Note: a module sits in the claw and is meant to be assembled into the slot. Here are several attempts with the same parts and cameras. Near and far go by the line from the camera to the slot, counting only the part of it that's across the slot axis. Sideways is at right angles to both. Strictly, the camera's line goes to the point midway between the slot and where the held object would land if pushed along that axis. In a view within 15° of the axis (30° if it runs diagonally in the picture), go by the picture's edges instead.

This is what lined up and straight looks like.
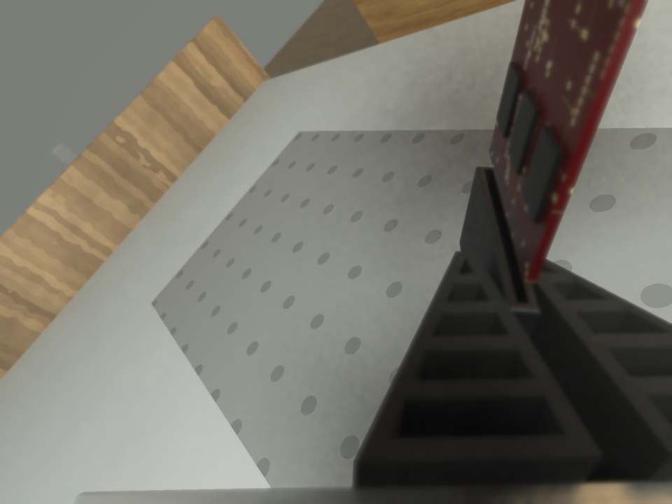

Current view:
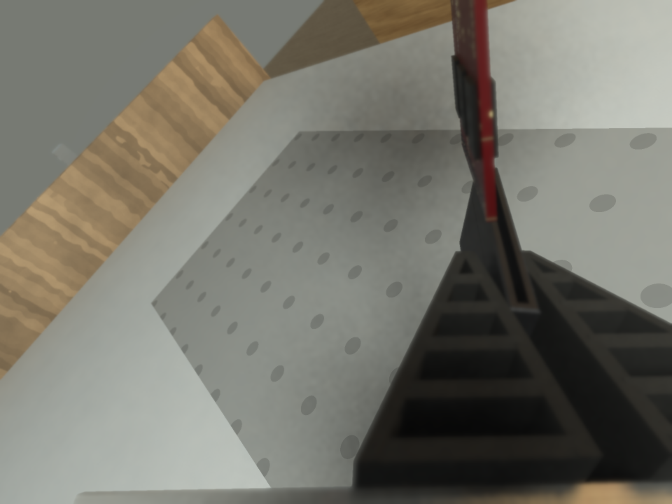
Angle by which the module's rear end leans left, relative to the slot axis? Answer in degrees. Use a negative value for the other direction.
15
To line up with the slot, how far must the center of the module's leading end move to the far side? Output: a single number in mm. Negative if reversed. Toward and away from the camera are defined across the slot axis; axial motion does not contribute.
-6
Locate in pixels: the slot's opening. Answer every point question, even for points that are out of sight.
x=502, y=224

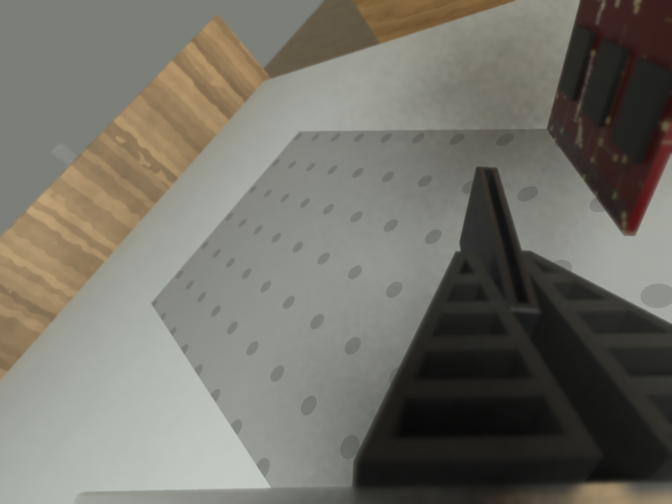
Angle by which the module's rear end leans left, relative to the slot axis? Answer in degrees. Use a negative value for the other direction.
3
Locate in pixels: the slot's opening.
x=502, y=224

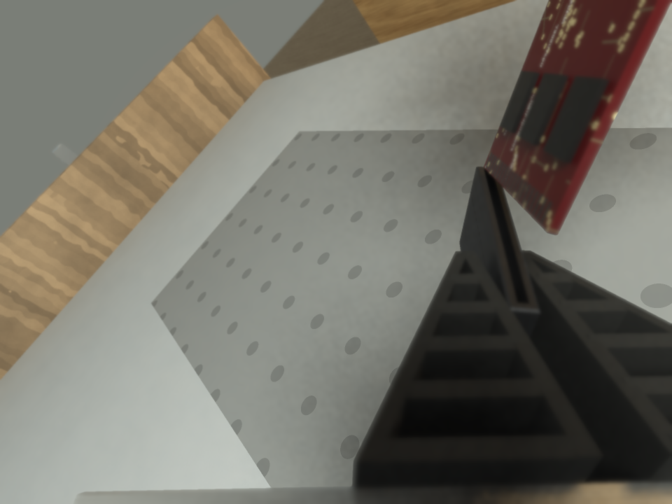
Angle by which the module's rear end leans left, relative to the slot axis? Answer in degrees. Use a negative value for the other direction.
-6
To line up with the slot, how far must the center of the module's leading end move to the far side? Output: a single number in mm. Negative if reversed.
0
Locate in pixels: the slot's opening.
x=502, y=224

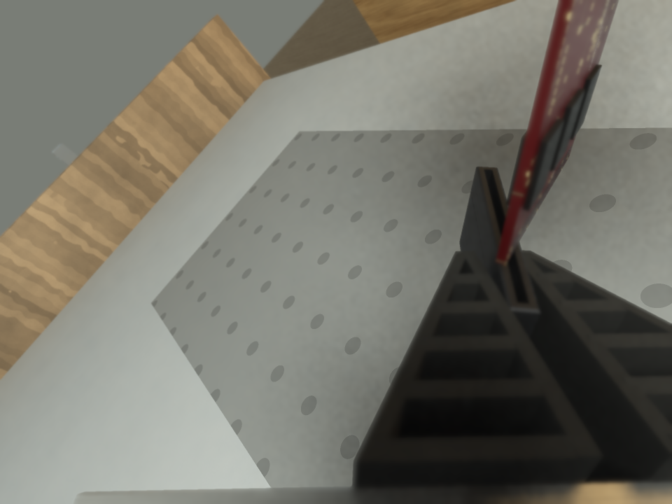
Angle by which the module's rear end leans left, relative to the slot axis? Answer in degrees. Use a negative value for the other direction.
2
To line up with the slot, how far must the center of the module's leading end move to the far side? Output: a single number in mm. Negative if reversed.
-4
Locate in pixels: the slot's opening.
x=502, y=224

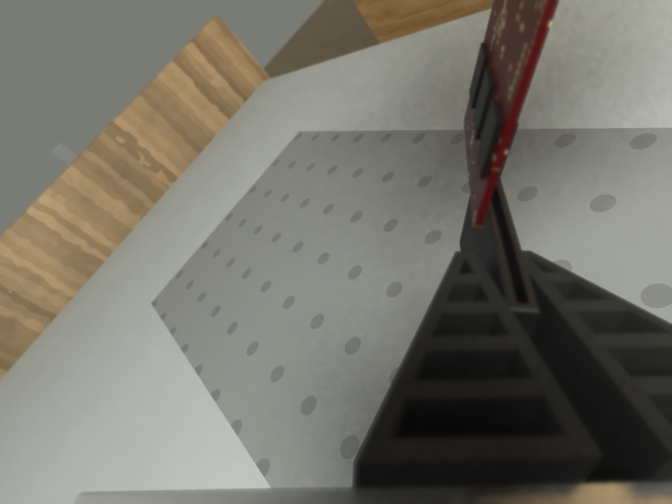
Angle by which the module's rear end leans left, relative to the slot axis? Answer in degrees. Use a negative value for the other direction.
-3
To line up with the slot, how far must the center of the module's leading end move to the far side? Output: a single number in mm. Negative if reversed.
-17
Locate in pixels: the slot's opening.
x=502, y=224

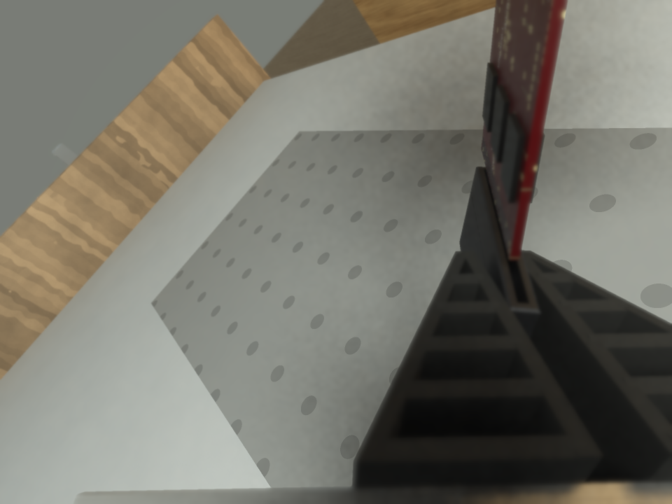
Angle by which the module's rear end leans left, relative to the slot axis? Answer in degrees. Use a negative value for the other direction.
6
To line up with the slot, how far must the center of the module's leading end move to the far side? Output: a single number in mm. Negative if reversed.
-6
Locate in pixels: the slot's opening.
x=502, y=224
